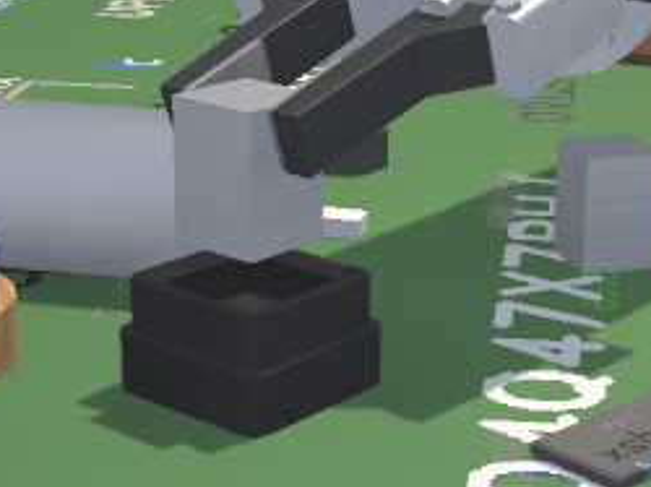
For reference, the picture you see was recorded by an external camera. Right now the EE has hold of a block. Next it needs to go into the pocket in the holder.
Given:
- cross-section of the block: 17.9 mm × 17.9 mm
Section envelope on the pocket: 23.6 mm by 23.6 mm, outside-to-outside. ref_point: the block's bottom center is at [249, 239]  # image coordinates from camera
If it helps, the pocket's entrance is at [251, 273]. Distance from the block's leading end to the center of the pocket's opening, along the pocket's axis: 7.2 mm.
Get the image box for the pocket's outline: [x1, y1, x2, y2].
[155, 243, 345, 306]
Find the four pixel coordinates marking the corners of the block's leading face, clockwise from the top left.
[175, 240], [248, 218], [322, 238], [250, 263]
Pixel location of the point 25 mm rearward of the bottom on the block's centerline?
[248, 100]
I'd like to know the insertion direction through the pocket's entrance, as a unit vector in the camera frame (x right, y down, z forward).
[-0.04, 0.94, 0.33]
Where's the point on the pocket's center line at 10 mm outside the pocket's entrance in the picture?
[250, 219]
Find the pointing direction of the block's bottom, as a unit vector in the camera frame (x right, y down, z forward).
[-0.04, 0.94, 0.33]
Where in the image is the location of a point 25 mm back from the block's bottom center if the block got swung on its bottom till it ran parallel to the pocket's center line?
[247, 100]
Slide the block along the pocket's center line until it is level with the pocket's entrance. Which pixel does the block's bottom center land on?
[250, 278]
